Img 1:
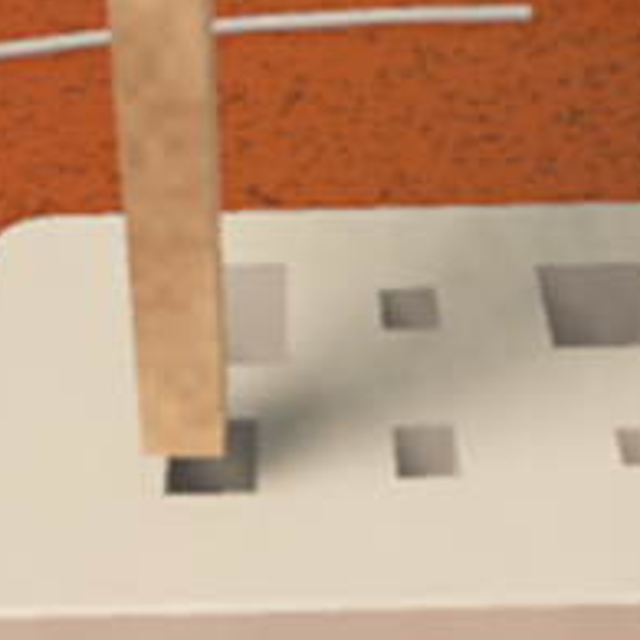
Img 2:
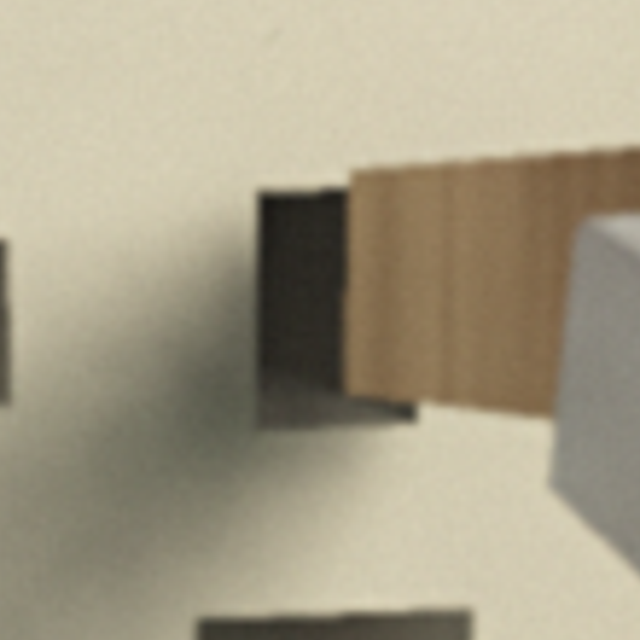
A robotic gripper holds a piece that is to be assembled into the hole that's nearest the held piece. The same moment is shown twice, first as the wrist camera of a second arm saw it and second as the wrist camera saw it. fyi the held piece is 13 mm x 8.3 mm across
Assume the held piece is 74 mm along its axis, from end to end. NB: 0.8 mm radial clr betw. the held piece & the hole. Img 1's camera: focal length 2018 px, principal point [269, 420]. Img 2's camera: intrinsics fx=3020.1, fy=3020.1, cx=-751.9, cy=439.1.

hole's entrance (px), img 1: [211, 456]
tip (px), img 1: [185, 417]
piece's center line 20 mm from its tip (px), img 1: [176, 258]
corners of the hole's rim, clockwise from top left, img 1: [168, 420], [257, 418], [257, 493], [162, 496]
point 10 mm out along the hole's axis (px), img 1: [207, 377]
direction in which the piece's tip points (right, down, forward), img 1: [0.02, 0.79, 0.62]
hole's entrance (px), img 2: [338, 308]
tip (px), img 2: [420, 280]
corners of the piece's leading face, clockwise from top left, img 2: [348, 168], [493, 166], [491, 391], [346, 394]
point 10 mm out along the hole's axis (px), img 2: [399, 327]
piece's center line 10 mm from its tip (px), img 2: [488, 282]
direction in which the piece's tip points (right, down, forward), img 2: [0.02, -0.06, 1.00]
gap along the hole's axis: 6.5 mm
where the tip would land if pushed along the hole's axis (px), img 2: [379, 269]
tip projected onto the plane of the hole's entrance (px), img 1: [188, 468]
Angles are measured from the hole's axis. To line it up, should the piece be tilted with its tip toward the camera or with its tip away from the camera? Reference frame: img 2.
Tilt it 2° with its tip toward the camera.
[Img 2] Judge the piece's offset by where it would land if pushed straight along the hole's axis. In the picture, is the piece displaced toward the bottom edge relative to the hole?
No
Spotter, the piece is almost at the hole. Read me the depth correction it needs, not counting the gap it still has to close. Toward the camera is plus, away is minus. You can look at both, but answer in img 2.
+1.6 mm
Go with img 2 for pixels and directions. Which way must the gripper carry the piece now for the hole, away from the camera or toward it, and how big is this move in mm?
Toward the camera, 1.6 mm.
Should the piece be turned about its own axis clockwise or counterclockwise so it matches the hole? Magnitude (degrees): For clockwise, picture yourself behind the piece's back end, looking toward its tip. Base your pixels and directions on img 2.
2 degrees counterclockwise
